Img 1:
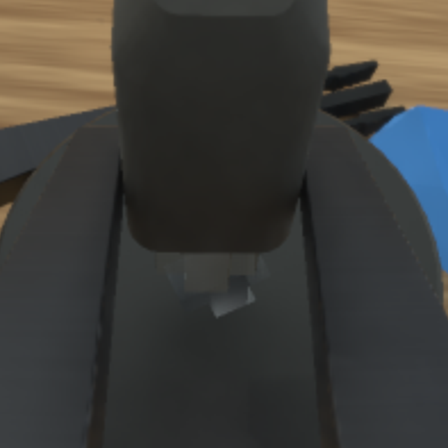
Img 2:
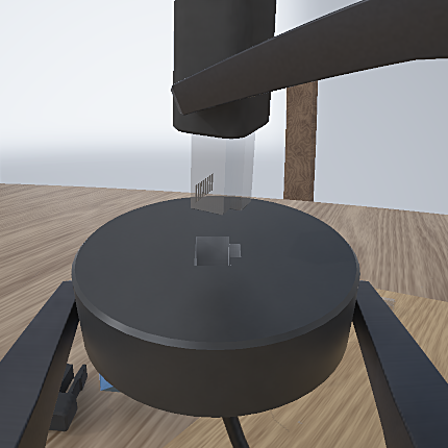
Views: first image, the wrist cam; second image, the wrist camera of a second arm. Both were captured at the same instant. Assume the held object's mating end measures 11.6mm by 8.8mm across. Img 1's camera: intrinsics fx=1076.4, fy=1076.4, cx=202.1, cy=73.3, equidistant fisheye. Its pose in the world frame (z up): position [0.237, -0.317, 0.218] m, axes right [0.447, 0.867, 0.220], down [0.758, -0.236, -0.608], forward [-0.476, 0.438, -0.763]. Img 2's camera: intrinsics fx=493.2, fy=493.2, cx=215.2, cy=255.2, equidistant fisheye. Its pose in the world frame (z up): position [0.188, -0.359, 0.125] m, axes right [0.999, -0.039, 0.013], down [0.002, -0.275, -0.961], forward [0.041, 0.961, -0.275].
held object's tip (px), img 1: (206, 249)
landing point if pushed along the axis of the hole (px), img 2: (219, 255)
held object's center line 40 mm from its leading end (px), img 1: (217, 69)
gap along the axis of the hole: 11.9 mm
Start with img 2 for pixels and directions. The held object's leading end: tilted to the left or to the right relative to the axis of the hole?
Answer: left
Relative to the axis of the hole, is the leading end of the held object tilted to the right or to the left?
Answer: left
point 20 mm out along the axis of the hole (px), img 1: (217, 203)
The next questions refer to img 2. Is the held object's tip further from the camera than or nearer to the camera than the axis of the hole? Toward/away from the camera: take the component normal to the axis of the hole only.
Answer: nearer
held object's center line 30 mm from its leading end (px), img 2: (225, 43)
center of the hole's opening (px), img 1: (217, 271)
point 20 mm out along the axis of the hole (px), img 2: (212, 158)
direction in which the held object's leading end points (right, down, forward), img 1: [-0.02, 0.53, 0.85]
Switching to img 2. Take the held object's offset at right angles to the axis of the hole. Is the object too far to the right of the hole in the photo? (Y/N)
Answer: Y
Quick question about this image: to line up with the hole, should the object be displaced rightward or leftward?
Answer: It should be displaced leftward.
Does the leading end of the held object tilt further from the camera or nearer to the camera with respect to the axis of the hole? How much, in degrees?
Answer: nearer, 1 degree
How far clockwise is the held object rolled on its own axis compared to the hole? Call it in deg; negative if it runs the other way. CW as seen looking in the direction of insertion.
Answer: 25
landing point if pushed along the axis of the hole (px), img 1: (206, 286)
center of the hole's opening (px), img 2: (212, 250)
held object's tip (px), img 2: (219, 201)
